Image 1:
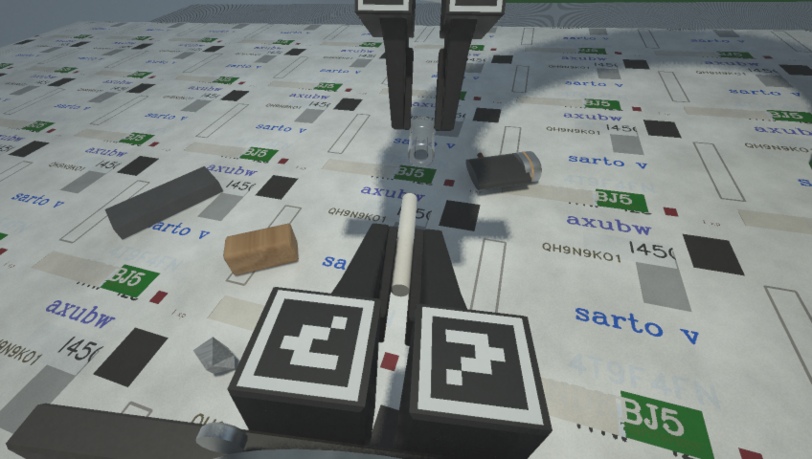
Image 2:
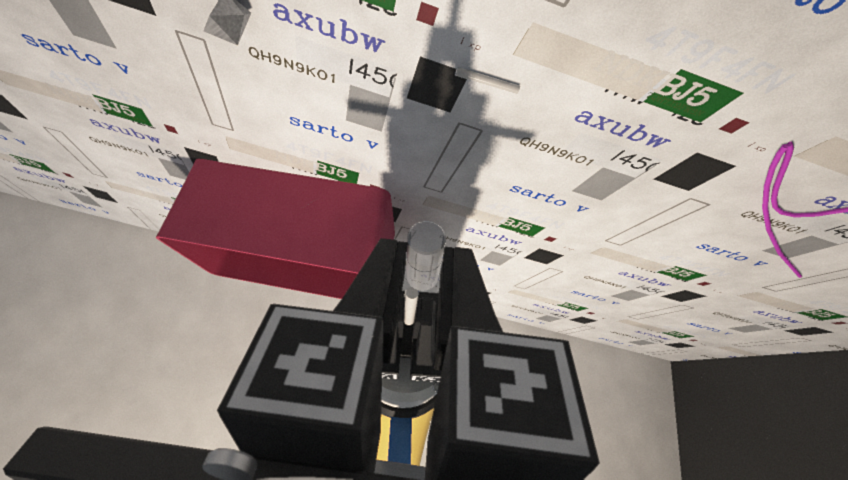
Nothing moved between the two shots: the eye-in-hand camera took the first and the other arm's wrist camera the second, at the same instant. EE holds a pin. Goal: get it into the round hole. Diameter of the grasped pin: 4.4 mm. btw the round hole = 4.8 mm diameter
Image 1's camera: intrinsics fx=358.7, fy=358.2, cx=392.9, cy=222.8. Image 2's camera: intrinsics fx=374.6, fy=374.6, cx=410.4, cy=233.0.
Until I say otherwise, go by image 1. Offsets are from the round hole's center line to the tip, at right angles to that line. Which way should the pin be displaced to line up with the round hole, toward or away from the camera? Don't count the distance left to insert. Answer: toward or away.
toward
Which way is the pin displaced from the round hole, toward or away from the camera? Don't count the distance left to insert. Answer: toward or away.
away
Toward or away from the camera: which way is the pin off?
Away from the camera
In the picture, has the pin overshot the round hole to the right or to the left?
It has overshot to the left.
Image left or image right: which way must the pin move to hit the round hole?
Image right
